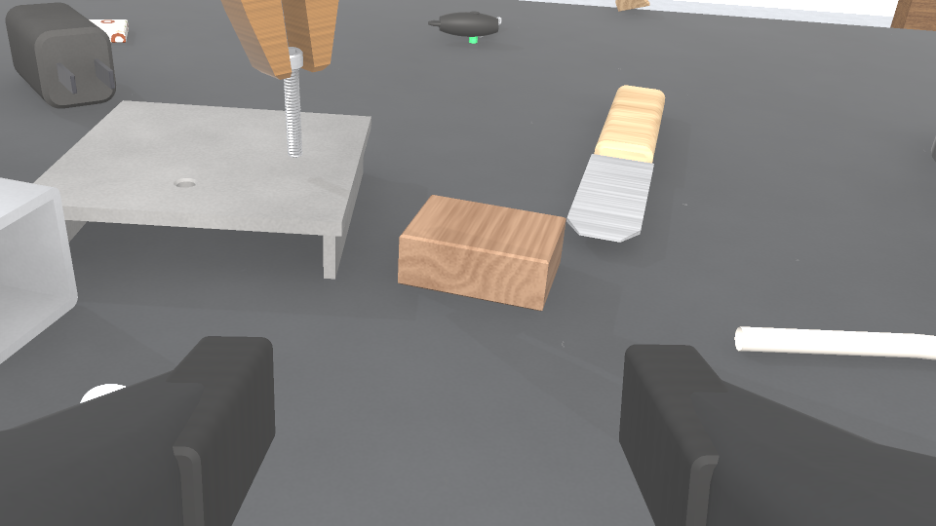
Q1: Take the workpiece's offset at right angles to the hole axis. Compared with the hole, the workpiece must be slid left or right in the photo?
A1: Left
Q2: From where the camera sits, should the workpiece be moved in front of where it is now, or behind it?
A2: in front
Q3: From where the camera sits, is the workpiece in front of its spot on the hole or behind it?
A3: behind
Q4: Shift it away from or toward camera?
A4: Toward
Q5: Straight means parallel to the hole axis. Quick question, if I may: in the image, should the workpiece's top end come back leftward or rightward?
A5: It should come back 2° rightward.
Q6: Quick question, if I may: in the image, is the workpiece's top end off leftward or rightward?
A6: It is off 2° leftward.
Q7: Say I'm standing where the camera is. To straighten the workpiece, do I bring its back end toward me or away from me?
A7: Away
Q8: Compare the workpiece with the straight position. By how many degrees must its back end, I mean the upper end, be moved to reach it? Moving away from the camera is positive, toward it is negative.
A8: +7°
